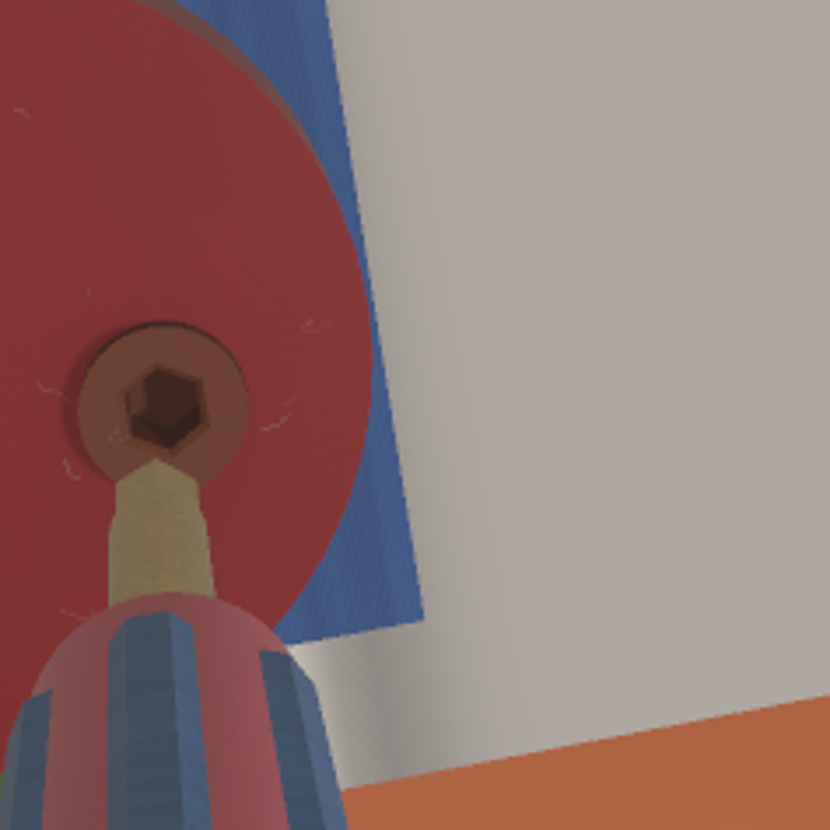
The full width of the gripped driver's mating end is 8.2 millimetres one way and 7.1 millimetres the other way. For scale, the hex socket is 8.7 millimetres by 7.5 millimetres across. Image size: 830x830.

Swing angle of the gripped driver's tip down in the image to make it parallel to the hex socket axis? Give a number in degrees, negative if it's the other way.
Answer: 0

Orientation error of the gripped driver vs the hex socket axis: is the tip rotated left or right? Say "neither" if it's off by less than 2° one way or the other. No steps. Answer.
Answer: neither

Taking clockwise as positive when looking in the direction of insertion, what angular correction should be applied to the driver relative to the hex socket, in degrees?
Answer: -8°

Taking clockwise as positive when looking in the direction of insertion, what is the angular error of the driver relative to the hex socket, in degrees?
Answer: 8°

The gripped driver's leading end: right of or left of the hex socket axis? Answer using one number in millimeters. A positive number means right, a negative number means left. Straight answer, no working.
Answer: -0.4

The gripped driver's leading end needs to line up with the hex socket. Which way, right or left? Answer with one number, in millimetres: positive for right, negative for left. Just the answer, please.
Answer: +0.4

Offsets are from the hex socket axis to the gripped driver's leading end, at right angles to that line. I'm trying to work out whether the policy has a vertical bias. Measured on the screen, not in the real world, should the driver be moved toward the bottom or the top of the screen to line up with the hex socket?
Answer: Bottom

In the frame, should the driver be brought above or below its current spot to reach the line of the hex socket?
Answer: Below

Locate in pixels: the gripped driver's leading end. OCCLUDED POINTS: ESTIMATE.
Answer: (156, 503)

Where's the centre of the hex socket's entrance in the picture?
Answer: (163, 410)

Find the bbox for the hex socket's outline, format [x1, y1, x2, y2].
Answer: [124, 371, 201, 449]

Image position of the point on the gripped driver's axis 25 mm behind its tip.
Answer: (161, 591)

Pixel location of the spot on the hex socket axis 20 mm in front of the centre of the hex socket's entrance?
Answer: (162, 461)

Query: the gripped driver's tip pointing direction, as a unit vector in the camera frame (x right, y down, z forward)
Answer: [-0.12, -0.03, 0.99]

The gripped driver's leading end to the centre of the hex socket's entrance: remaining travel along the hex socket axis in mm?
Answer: Can't tell exactly from nearly end-on: probably 15 to 43 mm. A side view would settle it.

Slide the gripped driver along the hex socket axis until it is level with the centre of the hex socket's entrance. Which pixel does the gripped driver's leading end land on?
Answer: (159, 399)

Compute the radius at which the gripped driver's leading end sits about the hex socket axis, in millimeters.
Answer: 1.3
